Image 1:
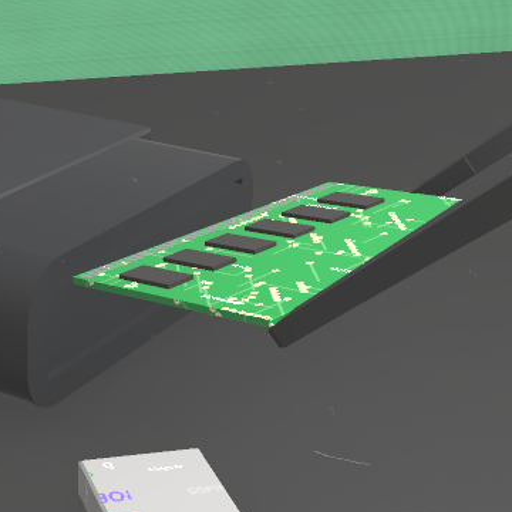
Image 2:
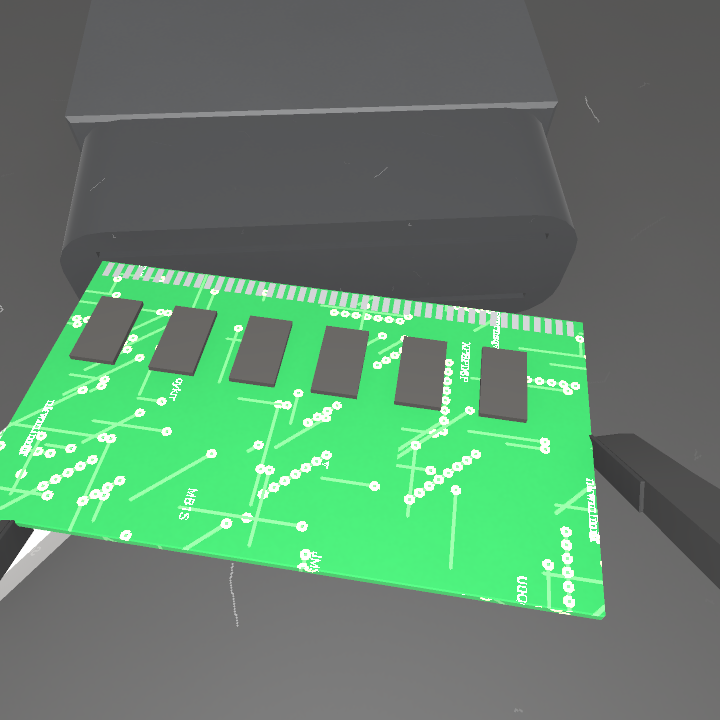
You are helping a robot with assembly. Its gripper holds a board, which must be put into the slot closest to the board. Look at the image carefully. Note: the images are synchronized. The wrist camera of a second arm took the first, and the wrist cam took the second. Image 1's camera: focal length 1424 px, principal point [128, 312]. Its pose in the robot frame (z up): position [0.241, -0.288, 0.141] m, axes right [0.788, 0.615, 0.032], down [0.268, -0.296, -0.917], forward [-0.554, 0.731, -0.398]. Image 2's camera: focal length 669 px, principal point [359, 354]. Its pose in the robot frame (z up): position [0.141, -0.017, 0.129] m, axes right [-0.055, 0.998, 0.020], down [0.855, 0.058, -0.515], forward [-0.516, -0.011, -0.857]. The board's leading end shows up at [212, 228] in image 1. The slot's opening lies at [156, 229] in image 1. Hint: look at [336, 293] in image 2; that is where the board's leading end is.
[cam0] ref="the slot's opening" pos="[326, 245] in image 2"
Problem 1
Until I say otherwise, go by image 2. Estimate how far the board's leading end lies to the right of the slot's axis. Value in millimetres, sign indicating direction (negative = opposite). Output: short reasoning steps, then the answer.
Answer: Leading end at [336, 293], slot at [326, 245]
Gap along the axis ≈ 14.4 mm
Pushed straight in, it lands at [332, 235]
Its miss has a component of 6.3 px right
Scale that way ≈ 4.91 px/mm
Offset = 6.3 / 4.91 = 1.3 mm
=> 1.3

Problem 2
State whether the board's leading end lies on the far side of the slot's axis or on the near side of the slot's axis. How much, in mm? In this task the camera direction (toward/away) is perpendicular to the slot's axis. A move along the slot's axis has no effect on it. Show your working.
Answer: Image 2: leading end at [336, 293], slot at [326, 245]
Image 1: leading end at [212, 228], slot at [156, 229]
Let g be the gap along the axis, d the offset away from image 2's camera, and s the offset to the right in image 2
s ≈ 1.3 mm
In image 2 it looks 9.0 mm out along the axis: 0.76 g + 0.65 d = 9.0
In image 1 it looks -3.3 mm across the axis (down is positive): 0.91 d - 0.41 s = -3.3
Solving: g = 14.4 mm, d = -3.0 mm
=> 3.0 mm to the near side

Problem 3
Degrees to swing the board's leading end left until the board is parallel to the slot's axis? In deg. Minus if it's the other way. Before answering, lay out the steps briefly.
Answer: Leading end at [336, 293]
50 mm back along its center line: [276, 538]
If it were straight, that would be at [353, 557]
The difference has a component of 74.2 px left
At about 6.75 px/mm, that's 74.2 / 6.75 = 11.0 mm
Its tail end leans asin(11.0 / 50) = 13° that way, so its leading end points right
=> 13

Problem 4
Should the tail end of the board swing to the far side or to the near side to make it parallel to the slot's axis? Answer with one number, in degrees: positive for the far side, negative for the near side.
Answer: 8
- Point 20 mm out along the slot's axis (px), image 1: [230, 246]
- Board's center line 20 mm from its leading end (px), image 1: [279, 239]
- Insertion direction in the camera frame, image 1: [-0.86, -0.23, 0.46]
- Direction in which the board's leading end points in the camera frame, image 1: [-0.72, -0.17, 0.67]
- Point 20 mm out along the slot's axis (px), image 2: [331, 326]
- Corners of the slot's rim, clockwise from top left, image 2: [106, 251], [539, 233], [537, 239], [108, 257]
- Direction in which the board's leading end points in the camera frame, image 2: [0.15, -0.77, 0.62]
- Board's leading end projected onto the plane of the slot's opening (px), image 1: [159, 216]
